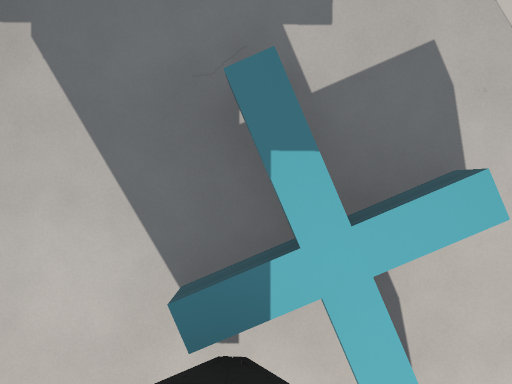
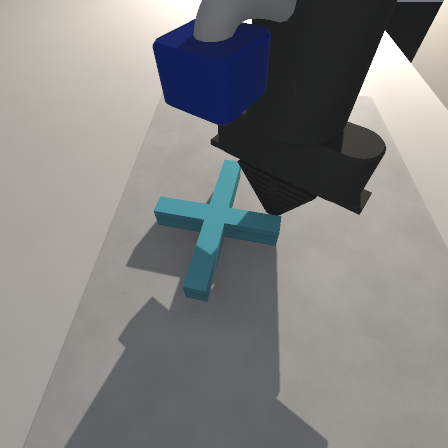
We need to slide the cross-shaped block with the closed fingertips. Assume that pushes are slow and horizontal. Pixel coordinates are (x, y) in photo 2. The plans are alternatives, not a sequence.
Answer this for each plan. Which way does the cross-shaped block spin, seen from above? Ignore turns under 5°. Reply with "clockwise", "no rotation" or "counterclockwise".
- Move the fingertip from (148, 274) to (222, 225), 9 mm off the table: counterclockwise
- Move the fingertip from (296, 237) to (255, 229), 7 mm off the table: no rotation
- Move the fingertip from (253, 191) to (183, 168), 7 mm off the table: counterclockwise
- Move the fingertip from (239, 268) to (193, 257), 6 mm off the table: clockwise
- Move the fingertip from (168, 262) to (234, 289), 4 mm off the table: counterclockwise
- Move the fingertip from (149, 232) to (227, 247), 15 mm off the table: counterclockwise
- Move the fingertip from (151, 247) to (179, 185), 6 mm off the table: clockwise
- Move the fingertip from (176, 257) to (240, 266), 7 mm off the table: counterclockwise
